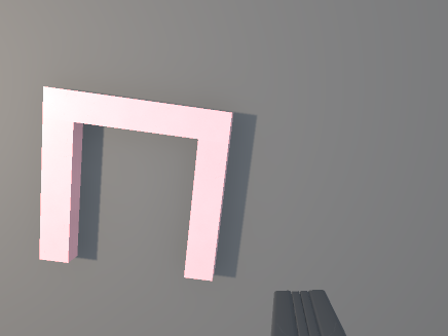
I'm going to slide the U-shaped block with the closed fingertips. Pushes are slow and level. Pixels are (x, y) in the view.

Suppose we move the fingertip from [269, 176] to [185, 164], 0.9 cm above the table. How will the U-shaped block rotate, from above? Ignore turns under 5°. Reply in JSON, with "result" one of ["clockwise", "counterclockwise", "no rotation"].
{"result": "no rotation"}
